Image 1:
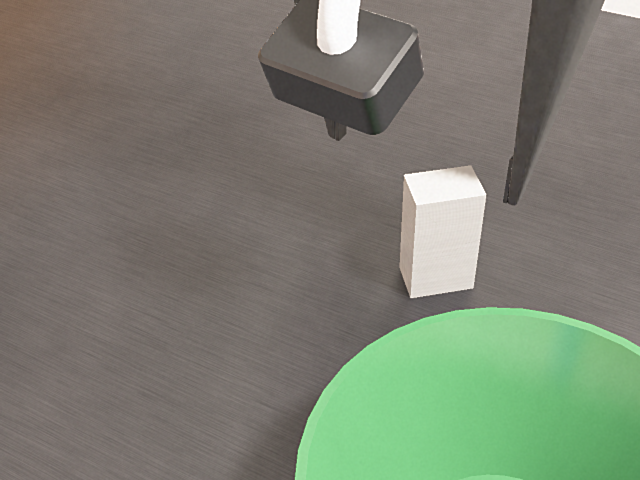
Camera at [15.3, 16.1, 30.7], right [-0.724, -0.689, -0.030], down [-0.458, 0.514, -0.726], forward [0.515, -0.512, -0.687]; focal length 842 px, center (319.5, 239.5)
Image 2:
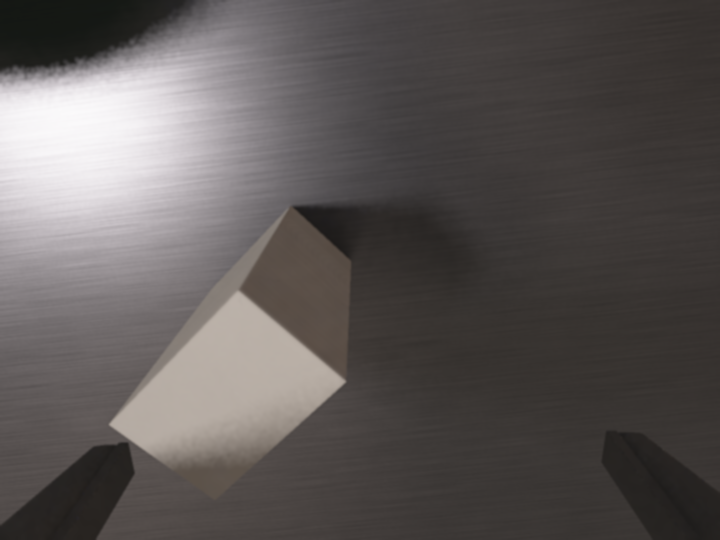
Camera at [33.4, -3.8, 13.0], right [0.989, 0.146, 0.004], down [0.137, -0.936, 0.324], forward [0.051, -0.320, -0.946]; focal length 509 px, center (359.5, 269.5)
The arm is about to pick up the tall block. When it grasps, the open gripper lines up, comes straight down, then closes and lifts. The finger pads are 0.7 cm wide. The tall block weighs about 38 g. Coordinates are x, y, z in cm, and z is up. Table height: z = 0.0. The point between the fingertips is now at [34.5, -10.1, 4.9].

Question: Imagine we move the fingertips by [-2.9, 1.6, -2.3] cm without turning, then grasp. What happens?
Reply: It's held firmly, and lifts cleanly.
